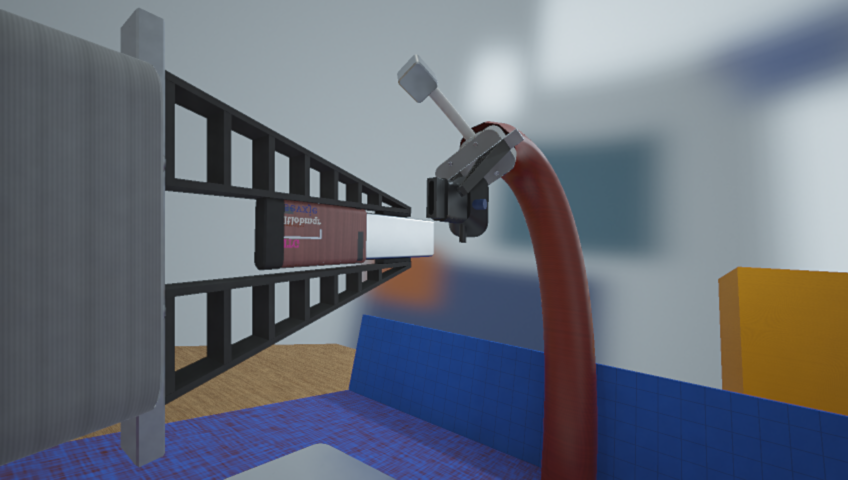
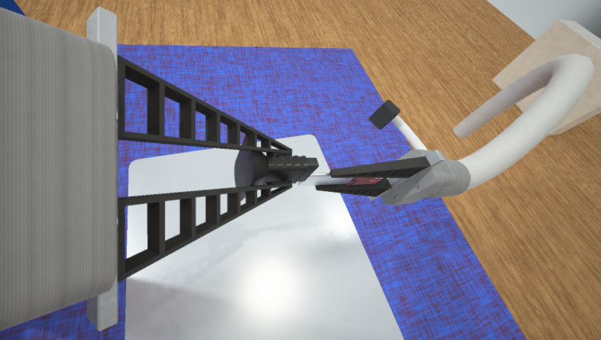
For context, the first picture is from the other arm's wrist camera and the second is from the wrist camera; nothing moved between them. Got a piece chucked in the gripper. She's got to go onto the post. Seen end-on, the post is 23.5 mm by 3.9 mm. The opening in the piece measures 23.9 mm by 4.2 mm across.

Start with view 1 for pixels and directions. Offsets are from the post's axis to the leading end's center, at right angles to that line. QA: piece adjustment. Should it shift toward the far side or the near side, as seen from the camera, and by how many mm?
Near side, 9.2 mm
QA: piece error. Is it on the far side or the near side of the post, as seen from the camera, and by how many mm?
Far side, 9.2 mm
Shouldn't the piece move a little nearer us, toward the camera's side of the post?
Yes
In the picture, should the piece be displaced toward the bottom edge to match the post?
Yes
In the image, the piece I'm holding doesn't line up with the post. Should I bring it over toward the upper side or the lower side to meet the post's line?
lower
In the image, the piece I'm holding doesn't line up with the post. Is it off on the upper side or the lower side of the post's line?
upper
